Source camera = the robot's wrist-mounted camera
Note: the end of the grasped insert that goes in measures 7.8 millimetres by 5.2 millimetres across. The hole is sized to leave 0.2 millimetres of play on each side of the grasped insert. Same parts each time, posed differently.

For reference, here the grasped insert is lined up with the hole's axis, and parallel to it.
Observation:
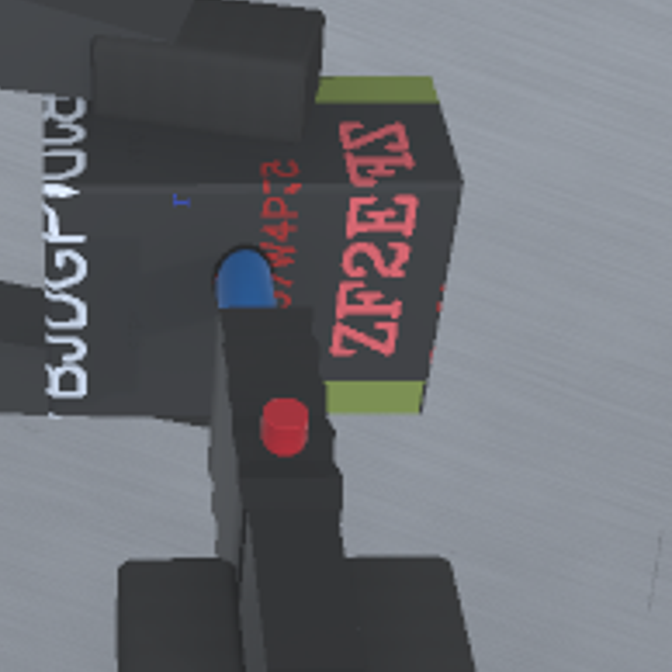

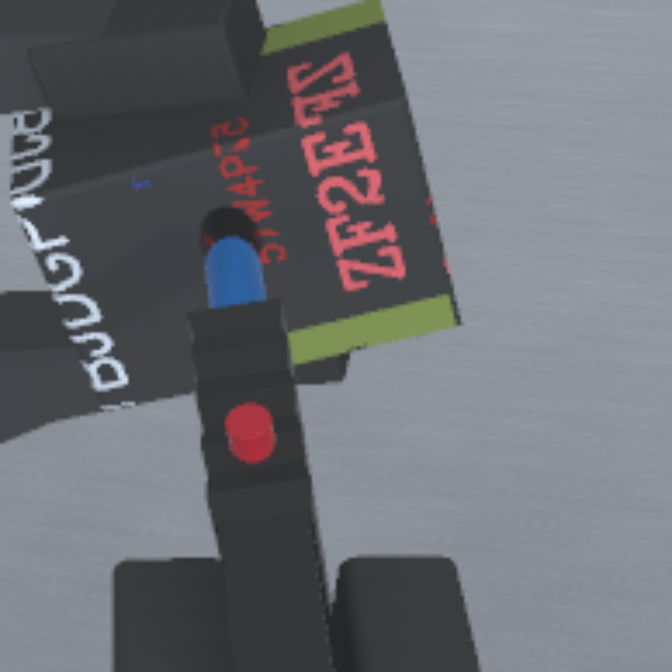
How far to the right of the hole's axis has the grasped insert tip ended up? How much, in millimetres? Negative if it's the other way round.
0

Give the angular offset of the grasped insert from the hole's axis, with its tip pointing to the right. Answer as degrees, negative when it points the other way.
0

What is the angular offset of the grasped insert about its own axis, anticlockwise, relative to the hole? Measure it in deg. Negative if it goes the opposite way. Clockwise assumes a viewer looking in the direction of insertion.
-7

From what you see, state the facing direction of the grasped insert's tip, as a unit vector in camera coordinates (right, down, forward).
[-0.02, -0.68, 0.73]

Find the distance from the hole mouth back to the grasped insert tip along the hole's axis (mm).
6 mm

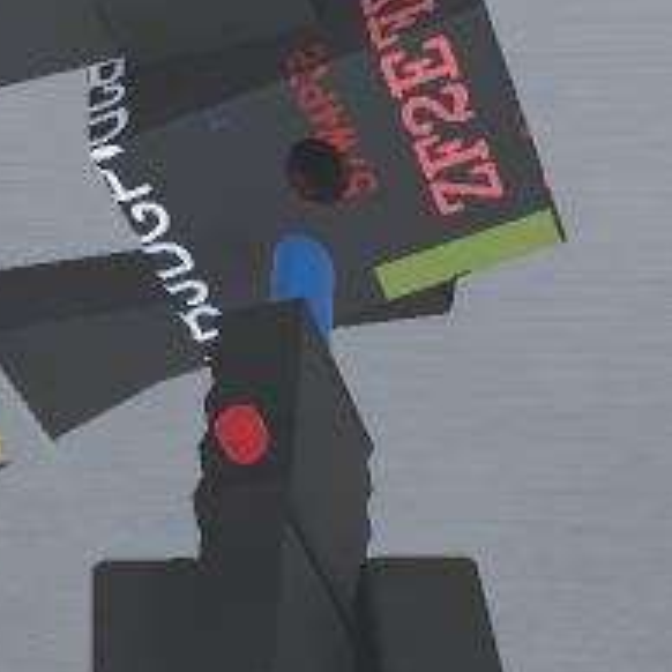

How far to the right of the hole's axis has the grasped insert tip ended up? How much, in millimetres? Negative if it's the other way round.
-3

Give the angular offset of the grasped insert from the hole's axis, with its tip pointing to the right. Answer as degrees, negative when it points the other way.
9

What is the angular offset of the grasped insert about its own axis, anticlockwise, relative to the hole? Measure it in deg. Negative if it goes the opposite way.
-1

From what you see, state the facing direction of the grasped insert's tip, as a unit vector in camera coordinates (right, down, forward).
[0.15, -0.69, 0.71]

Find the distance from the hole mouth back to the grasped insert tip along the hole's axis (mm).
7 mm

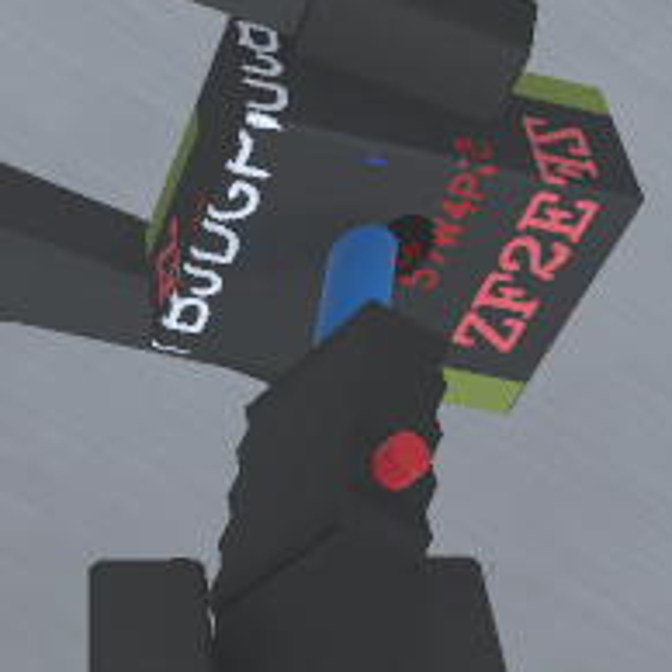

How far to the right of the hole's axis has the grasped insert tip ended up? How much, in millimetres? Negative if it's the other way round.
-3

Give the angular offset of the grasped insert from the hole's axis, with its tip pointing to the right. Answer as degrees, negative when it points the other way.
14

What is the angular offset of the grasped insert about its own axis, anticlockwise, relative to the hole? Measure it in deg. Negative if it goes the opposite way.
-13

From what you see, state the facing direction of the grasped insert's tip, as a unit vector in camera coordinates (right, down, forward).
[0.22, -0.73, 0.65]

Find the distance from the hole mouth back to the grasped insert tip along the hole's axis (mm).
2 mm

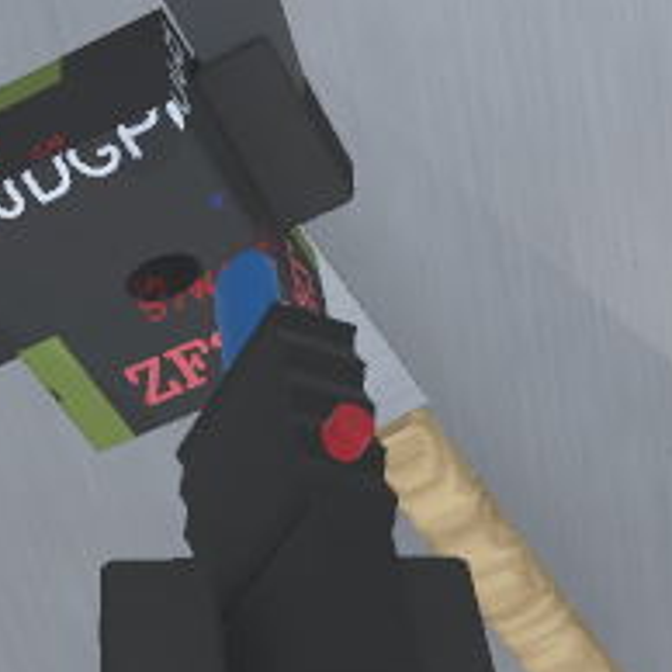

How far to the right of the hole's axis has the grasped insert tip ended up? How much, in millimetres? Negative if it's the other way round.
8

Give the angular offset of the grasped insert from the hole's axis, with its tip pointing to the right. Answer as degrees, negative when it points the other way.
-1

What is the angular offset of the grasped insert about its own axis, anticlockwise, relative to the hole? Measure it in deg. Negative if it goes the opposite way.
38

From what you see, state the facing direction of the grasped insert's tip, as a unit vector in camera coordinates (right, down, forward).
[-0.03, -0.64, 0.77]

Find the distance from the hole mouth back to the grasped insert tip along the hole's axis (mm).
11 mm

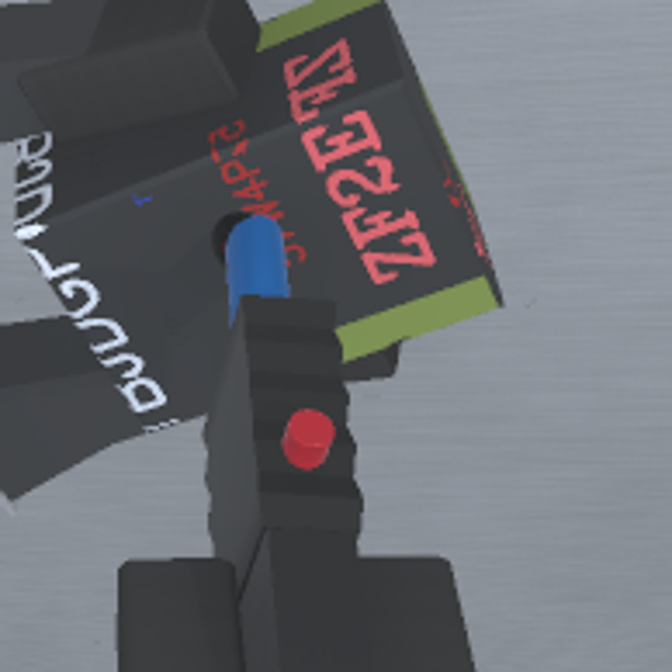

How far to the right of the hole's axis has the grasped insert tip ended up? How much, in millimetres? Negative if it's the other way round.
1

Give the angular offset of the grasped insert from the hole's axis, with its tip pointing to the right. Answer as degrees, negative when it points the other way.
2

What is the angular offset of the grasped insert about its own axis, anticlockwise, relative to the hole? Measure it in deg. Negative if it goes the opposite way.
-33

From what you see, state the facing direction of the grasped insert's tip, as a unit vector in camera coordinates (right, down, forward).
[0.00, -0.75, 0.66]

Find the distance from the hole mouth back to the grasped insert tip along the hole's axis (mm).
1 mm

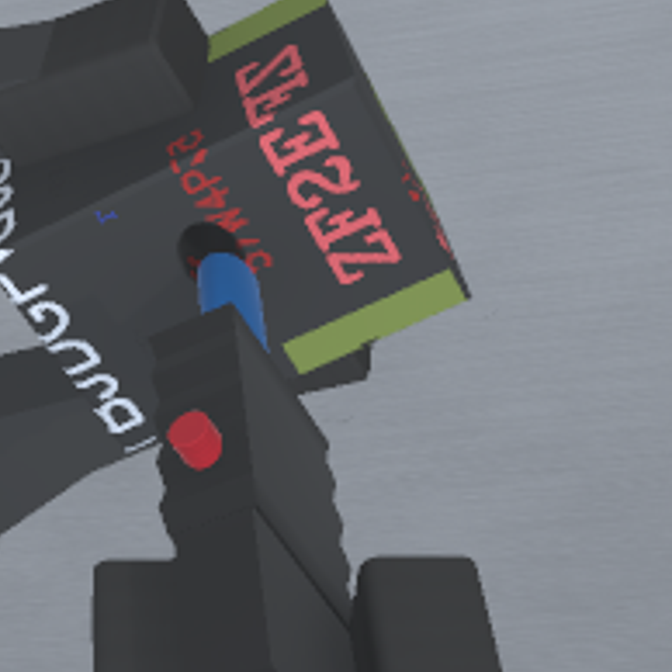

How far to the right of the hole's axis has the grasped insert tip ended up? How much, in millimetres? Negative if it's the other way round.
1

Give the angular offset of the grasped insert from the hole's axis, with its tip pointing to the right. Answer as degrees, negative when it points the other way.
4

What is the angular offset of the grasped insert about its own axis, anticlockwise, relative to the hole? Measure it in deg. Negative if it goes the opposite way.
1

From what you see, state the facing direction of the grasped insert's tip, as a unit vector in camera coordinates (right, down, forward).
[-0.01, -0.64, 0.77]

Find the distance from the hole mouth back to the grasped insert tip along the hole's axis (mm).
0 mm

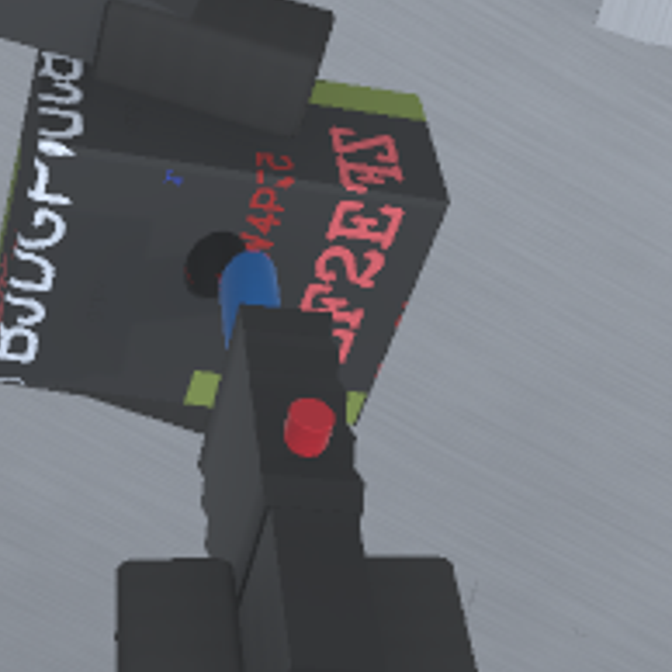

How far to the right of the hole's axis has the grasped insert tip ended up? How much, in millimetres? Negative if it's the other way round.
3

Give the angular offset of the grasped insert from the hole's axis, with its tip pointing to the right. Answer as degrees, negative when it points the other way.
0

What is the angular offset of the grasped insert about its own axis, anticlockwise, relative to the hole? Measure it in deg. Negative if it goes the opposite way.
3

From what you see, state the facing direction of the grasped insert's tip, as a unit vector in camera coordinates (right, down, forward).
[-0.01, -0.64, 0.77]

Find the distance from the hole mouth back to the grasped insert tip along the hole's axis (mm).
0 mm
